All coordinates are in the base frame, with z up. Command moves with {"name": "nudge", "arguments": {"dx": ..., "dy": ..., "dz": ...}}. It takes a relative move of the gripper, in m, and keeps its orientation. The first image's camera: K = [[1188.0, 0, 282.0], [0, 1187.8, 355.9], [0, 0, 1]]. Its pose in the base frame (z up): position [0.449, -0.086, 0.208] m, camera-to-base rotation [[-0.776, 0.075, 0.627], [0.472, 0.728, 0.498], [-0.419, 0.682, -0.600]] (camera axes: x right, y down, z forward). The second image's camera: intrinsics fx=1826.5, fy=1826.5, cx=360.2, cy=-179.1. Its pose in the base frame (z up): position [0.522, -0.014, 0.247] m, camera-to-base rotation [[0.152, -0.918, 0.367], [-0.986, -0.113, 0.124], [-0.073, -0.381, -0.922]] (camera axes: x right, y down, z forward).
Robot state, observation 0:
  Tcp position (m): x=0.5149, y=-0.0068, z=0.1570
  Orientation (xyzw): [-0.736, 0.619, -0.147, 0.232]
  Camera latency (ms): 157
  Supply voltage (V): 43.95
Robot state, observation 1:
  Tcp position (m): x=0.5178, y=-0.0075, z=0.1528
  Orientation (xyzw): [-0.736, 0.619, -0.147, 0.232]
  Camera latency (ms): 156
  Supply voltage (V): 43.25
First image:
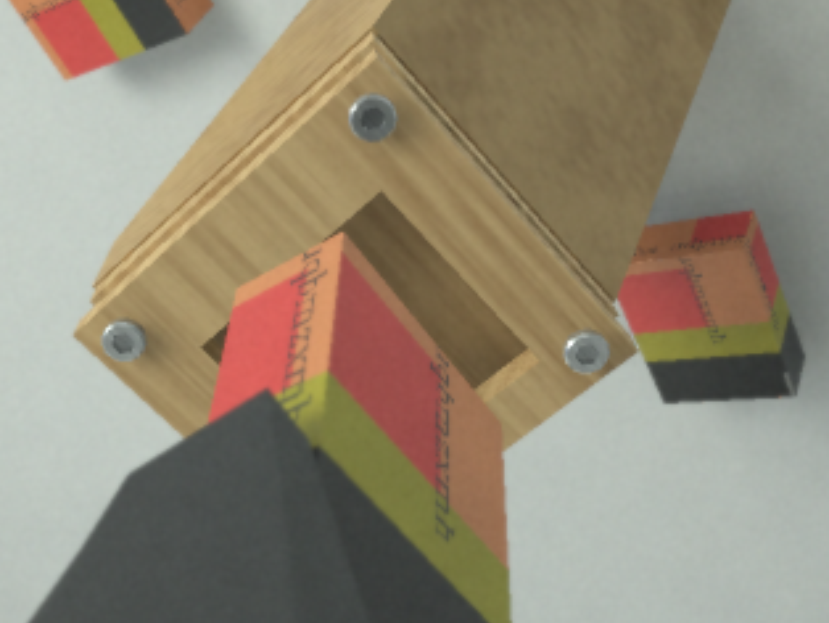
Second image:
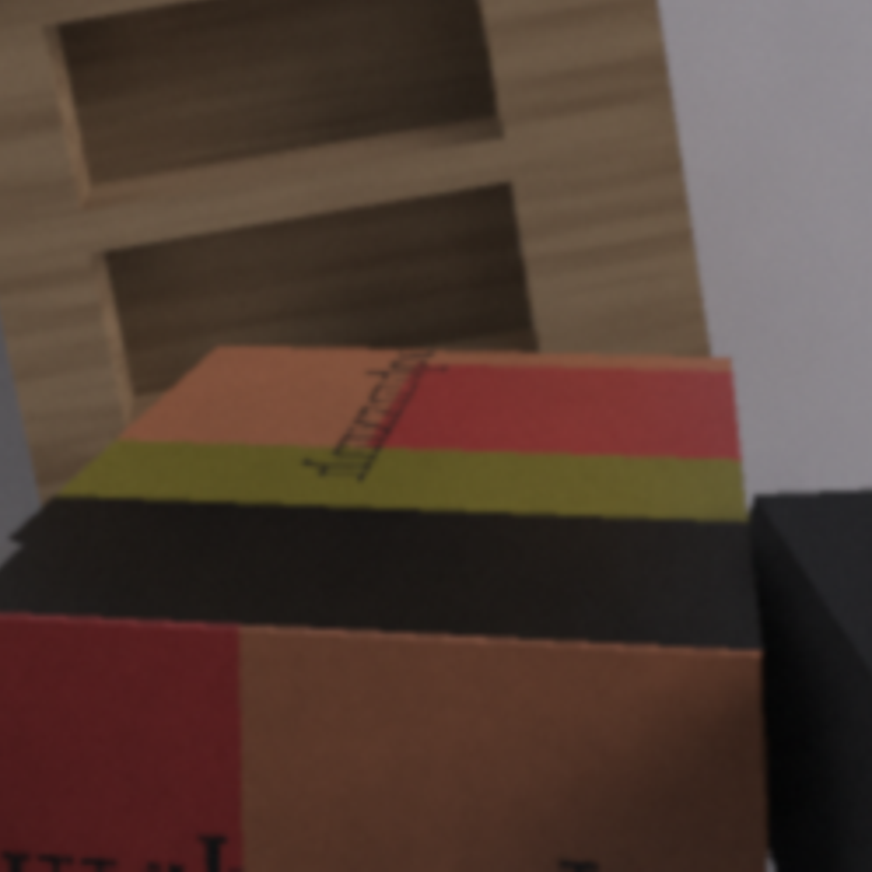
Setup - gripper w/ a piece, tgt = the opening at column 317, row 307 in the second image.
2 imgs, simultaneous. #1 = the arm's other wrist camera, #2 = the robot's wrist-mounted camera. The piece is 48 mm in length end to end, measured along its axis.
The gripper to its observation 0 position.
{"name": "nudge", "arguments": {"dx": -0.0029, "dy": 0.0007, "dz": 0.0042}}
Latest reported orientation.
[-0.736, 0.619, -0.147, 0.232]
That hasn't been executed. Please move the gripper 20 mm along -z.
{"name": "nudge", "arguments": {"dx": 0.0000, "dy": 0.0000, "dz": -0.0200}}
